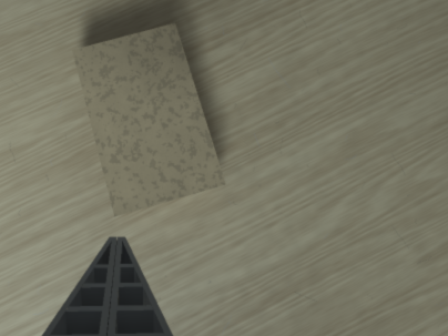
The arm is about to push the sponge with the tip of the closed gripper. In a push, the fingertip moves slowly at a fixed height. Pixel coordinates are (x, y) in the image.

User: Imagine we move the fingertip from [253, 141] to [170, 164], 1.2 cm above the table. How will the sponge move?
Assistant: It slides, and turns clockwise by about 25° (seen from above).
